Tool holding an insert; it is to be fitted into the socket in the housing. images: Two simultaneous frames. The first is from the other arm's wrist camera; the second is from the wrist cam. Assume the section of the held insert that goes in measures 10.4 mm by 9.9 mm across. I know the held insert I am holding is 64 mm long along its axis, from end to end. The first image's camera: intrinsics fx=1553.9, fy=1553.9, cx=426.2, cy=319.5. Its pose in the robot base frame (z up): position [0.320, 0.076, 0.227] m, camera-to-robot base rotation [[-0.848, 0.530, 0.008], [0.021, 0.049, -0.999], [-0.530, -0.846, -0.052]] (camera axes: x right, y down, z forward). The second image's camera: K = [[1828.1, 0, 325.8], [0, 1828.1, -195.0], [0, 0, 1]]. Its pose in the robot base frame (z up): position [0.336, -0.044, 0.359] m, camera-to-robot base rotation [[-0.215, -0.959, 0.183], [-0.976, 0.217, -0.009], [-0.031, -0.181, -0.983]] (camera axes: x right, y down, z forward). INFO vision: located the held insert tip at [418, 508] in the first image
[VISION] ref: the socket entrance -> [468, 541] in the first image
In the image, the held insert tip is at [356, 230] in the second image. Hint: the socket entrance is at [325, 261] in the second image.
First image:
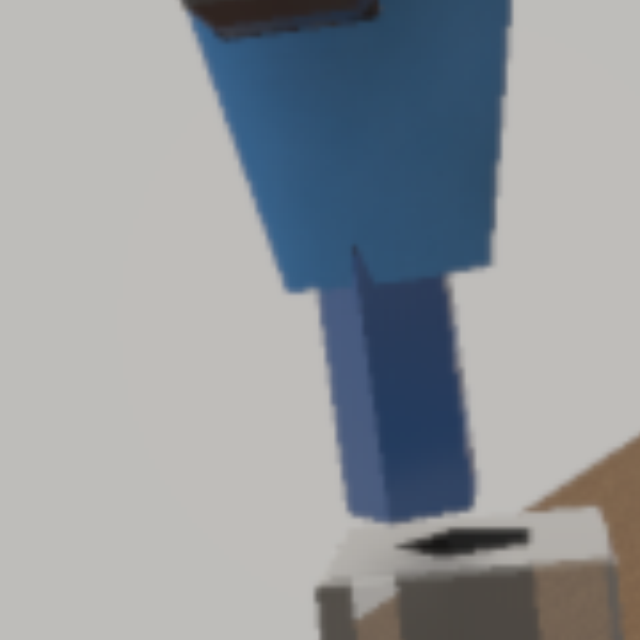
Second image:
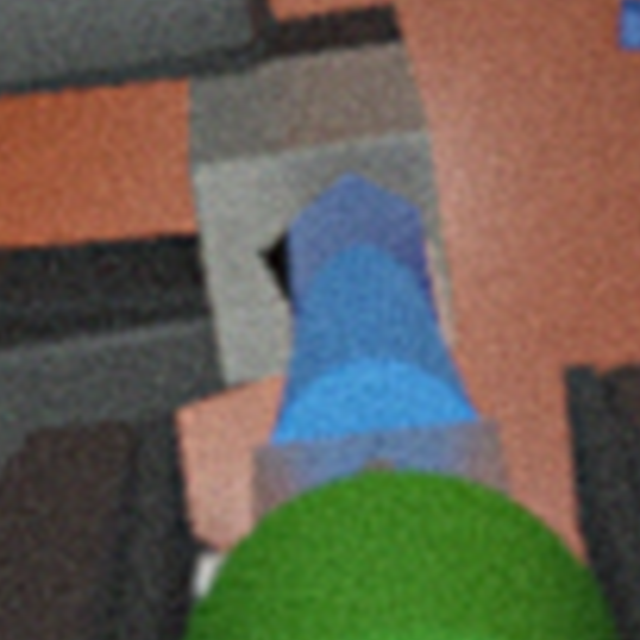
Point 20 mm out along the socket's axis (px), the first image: [442, 269]
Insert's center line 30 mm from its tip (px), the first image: [365, 109]
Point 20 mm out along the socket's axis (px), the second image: [345, 404]
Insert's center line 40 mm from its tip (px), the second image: [387, 547]
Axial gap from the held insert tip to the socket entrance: 2.2 mm
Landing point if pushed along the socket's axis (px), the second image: [353, 217]
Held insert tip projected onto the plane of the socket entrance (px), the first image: [421, 537]

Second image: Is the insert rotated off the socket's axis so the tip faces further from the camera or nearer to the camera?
Further

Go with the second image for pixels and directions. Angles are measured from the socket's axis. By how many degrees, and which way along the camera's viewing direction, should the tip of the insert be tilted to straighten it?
2° toward the camera

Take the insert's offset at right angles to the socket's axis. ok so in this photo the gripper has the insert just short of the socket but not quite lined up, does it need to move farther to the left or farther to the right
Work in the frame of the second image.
farther to the left

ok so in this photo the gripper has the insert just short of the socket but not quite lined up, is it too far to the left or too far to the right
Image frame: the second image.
too far to the right

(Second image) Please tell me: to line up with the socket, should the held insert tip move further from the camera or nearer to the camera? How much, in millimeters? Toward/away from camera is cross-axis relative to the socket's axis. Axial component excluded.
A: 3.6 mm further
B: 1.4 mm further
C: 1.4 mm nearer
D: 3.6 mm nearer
A

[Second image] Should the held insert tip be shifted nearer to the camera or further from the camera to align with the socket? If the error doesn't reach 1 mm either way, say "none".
Further

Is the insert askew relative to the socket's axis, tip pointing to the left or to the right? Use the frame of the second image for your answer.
Right

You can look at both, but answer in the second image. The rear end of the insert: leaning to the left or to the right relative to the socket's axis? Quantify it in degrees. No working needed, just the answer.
Left, 2°
